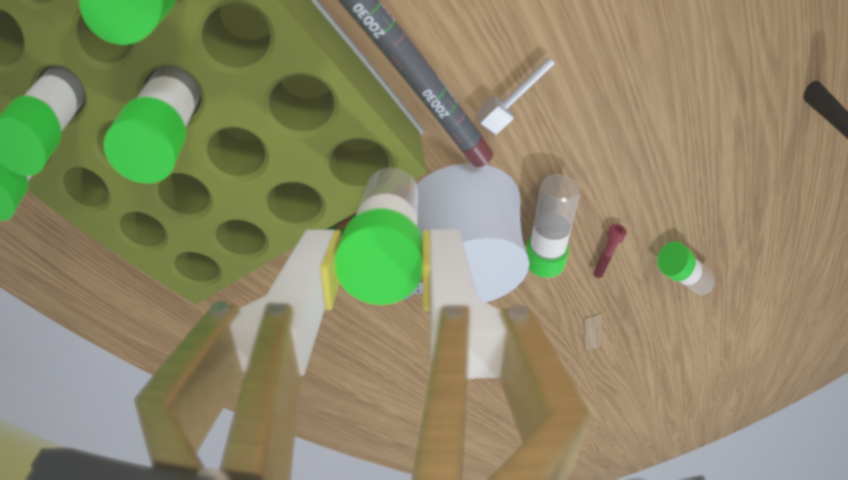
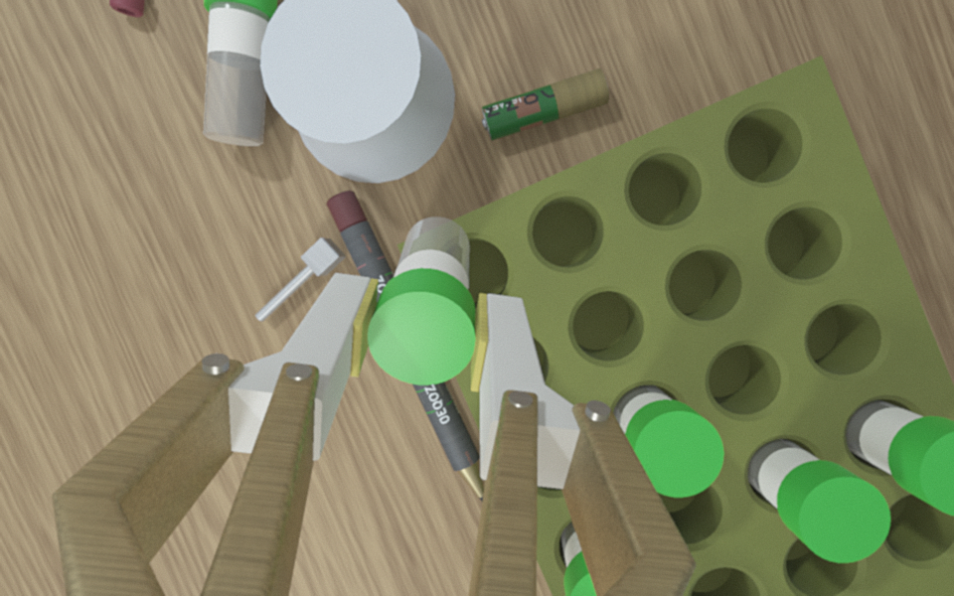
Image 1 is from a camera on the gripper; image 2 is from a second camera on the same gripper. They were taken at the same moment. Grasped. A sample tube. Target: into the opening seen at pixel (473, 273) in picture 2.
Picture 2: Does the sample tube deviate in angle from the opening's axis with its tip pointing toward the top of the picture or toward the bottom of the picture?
up
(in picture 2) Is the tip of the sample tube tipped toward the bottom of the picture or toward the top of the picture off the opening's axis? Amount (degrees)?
22° up
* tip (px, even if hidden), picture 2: x=437, y=246
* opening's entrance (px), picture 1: x=359, y=166
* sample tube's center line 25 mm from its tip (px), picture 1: x=387, y=215
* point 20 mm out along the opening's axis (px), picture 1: x=359, y=197
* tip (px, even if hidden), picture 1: x=391, y=192
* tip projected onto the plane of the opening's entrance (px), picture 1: x=390, y=178
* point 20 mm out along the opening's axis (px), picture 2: x=469, y=275
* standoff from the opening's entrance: 0.0093 m
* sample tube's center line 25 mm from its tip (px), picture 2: x=432, y=275
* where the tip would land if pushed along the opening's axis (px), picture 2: x=440, y=246
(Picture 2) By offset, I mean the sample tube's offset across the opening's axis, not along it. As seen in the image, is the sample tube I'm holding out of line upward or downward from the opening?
upward
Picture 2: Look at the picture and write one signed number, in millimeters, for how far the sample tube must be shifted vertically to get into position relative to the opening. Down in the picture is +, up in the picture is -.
+9.8 mm
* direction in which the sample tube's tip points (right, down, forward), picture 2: [0.00, -0.44, 0.90]
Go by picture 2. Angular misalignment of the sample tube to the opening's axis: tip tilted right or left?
left
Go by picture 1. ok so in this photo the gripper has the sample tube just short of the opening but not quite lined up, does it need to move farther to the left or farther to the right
farther to the left
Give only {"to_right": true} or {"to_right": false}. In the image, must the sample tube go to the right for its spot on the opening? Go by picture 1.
{"to_right": false}
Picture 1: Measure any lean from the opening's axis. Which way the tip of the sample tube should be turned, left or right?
It should be turned to the left.
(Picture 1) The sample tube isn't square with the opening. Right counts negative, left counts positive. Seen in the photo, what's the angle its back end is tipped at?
6°
